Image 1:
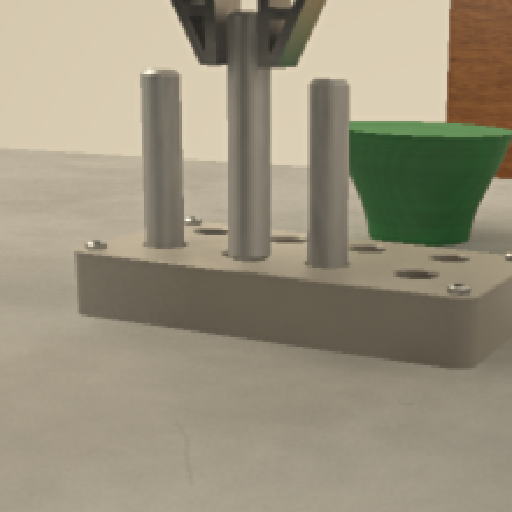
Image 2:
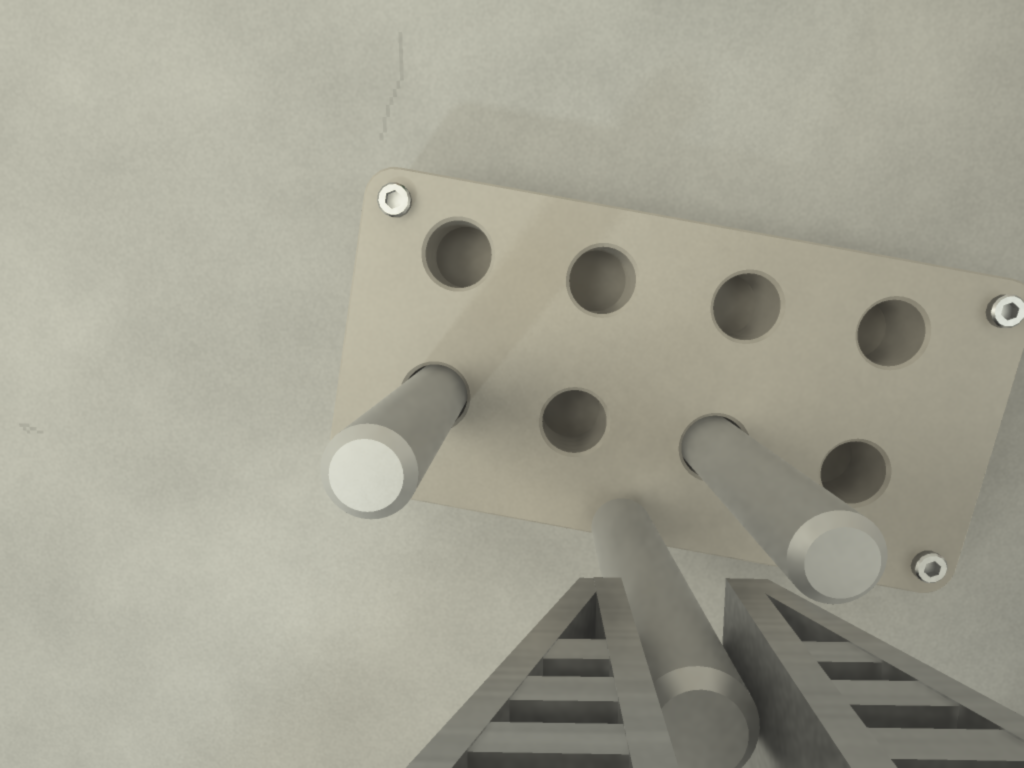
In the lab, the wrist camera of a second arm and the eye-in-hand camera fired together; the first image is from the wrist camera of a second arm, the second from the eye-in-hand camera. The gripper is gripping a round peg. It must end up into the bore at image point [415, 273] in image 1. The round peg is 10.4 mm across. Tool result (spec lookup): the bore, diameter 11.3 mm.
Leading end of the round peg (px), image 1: [249, 259]
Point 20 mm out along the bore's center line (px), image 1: [418, 195]
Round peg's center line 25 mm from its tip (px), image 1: [249, 159]
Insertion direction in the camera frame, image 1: [-0.04, 0.97, 0.26]
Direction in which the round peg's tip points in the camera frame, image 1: [-0.03, 0.99, 0.17]
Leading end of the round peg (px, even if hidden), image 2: [620, 525]
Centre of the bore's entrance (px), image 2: [854, 473]
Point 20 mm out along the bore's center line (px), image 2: [923, 513]
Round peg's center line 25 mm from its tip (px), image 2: [640, 578]
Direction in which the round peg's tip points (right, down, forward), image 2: [0.06, -0.07, 1.00]
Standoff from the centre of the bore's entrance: 2.4 mm
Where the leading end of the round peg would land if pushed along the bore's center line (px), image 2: [618, 520]
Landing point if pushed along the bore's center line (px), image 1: [249, 268]
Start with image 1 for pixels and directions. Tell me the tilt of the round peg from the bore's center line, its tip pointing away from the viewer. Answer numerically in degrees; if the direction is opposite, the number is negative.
-5
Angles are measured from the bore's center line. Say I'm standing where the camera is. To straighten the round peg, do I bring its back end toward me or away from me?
Toward
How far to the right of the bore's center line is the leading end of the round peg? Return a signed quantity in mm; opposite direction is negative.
-41.8
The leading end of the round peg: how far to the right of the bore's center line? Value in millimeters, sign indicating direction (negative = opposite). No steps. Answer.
-41.8
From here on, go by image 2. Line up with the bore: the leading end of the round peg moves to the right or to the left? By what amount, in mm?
40.8 mm right
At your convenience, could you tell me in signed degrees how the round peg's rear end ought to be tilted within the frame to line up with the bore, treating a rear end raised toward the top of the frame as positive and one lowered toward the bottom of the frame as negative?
-5°
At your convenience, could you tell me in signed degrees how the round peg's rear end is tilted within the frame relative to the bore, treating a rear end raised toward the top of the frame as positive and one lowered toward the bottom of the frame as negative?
+5°
